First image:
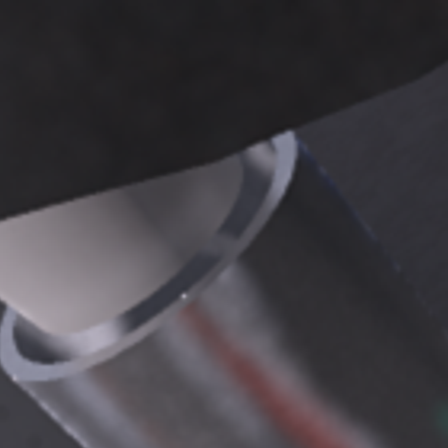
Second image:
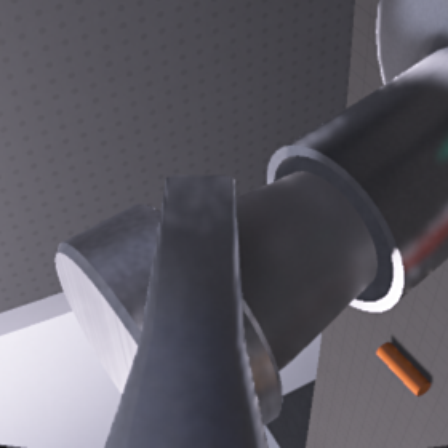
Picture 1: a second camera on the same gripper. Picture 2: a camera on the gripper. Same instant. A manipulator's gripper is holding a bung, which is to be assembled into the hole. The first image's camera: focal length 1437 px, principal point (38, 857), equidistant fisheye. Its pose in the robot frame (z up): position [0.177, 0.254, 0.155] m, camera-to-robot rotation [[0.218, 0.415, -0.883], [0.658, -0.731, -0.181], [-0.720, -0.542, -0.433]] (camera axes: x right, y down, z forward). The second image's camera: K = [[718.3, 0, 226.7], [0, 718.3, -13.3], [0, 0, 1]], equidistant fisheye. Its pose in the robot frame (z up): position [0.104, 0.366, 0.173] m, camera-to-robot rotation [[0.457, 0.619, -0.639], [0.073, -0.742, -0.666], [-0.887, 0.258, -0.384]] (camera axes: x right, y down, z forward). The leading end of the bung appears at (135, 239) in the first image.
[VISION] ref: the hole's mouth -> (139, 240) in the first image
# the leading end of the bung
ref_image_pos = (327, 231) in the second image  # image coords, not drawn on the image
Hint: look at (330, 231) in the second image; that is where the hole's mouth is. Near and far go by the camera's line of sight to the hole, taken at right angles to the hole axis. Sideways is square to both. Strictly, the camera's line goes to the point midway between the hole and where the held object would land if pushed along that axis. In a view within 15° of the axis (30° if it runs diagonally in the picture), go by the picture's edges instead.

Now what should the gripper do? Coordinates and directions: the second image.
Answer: It's lined up and straight, so slide it straight in.
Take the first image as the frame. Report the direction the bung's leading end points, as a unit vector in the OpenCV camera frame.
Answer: [0.65, 0.49, 0.58]
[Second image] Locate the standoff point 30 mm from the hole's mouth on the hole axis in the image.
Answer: (159, 342)
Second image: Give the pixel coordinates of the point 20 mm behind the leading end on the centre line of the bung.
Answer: (218, 303)
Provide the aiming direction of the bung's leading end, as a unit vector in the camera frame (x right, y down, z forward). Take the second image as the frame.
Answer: [0.79, -0.34, 0.51]
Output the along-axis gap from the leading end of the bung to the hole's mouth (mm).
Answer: 0.2 mm
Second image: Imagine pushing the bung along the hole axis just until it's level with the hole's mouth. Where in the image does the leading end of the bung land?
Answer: (328, 230)
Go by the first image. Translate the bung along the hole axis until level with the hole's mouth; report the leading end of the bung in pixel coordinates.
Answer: (137, 240)
